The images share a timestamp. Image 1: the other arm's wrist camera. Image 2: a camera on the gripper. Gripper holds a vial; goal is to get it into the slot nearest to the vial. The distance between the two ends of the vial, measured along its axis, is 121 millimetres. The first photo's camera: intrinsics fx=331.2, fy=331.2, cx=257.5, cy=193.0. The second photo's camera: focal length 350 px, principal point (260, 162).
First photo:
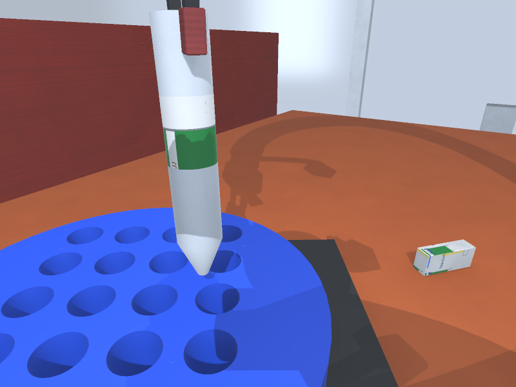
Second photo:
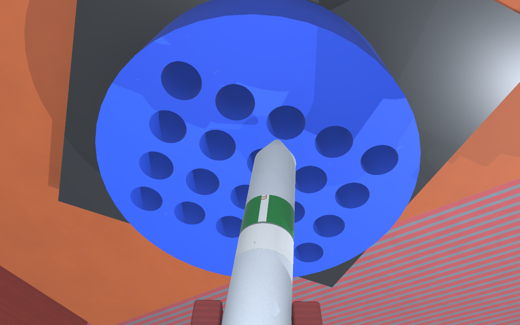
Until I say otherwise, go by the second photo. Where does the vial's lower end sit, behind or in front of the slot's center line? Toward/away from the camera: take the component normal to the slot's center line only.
behind

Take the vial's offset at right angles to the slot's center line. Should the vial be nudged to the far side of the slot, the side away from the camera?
No

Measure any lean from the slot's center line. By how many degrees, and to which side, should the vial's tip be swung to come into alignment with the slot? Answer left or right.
2 degrees, left

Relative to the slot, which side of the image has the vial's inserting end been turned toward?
Right

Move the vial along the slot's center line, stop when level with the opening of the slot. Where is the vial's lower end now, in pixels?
(277, 130)

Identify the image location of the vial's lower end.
(277, 143)

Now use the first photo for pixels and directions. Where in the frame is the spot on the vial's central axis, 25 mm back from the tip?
(199, 230)

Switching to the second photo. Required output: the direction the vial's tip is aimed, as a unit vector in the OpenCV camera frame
[0.10, -0.57, 0.81]

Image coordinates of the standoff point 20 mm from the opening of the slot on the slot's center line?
(285, 140)

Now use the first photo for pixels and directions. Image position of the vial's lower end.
(203, 272)

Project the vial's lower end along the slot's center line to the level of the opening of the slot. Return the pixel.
(205, 295)

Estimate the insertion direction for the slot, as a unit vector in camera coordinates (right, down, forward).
[0.00, 0.91, 0.41]

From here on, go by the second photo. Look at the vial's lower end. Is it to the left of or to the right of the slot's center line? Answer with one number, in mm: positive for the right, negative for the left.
-5

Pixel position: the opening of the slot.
(285, 123)

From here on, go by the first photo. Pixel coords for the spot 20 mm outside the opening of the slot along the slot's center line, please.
(215, 267)

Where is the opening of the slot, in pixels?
(217, 297)
